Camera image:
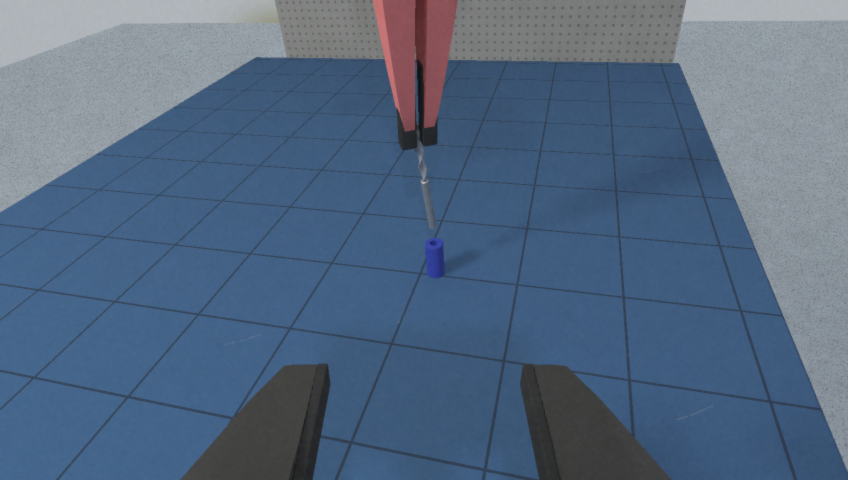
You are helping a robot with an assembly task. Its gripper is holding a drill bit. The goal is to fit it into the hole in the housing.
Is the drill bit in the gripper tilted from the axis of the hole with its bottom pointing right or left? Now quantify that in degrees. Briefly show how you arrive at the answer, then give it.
Bottom at (433, 227)
50 mm back along its center line: (418, 148)
If it were straight, that would be at (427, 145)
The difference has a component of 9.1 px left
At about 1.99 px/mm, that's 9.1 / 1.99 = 4.6 mm
Its upper end leans asin(4.6 / 50) = 5° that way, so its bottom points right
Answer: 5° right
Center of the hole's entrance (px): (434, 243)
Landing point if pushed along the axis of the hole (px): (434, 243)
